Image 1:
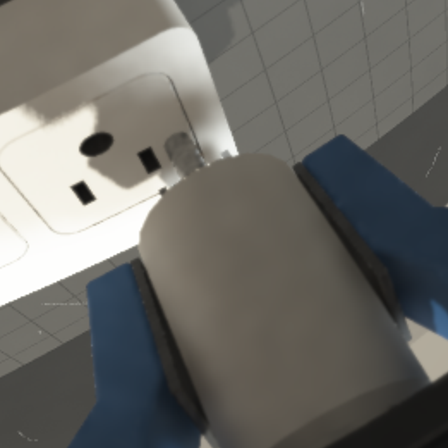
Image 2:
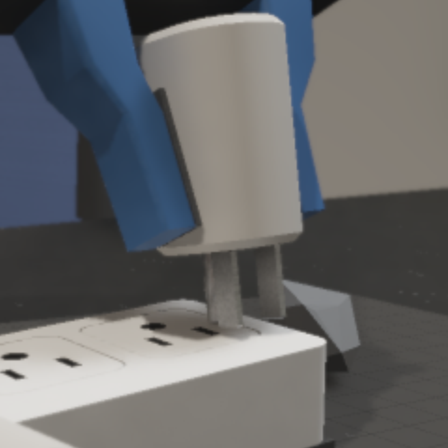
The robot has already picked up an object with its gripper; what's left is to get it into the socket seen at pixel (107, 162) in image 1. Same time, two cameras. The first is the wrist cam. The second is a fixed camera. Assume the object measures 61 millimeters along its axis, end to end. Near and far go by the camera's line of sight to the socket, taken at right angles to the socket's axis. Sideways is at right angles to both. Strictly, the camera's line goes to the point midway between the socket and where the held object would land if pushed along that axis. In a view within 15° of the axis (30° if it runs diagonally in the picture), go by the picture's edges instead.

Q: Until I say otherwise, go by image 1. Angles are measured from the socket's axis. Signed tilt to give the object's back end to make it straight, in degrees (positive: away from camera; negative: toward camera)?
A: +11°

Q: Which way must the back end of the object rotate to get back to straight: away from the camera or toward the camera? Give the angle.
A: Away from the camera, 11°

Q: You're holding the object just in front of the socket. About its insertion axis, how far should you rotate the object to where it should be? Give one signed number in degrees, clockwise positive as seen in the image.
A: +4°

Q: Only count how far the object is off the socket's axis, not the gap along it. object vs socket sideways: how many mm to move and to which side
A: 13 mm, left

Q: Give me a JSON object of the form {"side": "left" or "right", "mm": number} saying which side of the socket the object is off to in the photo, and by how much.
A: {"side": "right", "mm": 13}

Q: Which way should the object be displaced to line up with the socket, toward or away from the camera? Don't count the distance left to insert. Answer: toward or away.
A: toward
